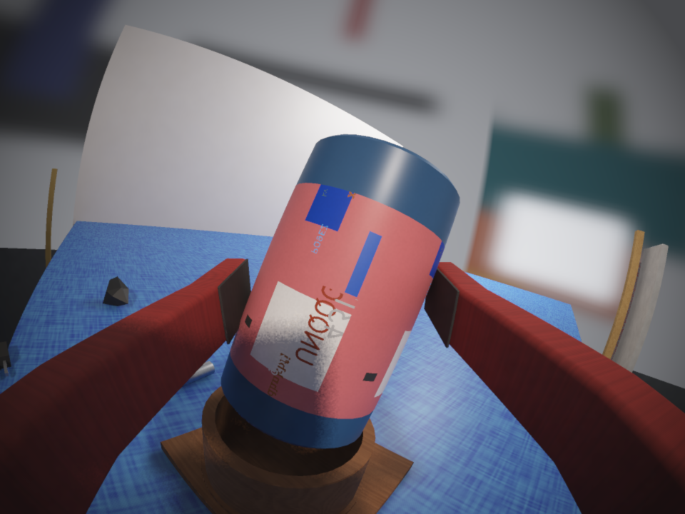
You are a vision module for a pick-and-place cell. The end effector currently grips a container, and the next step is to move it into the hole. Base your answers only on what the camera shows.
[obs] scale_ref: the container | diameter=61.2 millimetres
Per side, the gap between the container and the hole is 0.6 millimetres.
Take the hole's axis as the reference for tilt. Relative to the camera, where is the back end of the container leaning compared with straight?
Away from the camera
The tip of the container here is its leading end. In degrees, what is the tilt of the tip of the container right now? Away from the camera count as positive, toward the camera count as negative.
-9.0°
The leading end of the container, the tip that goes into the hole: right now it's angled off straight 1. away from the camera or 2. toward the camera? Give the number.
2
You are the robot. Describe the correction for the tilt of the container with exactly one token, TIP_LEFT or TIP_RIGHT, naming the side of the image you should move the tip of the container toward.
TIP_RIGHT
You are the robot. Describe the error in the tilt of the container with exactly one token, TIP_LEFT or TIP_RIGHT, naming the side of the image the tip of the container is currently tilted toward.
TIP_LEFT
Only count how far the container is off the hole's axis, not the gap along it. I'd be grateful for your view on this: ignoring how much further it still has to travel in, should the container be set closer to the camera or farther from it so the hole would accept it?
closer
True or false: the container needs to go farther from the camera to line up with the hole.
False
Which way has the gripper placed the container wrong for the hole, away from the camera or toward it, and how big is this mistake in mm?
Away from the camera, 1.8 mm.
